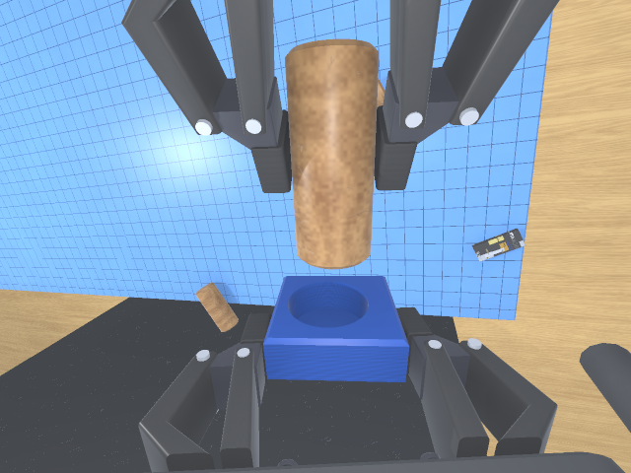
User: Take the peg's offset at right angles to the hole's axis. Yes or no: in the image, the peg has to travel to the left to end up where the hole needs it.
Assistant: Yes

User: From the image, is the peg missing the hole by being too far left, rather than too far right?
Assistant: No
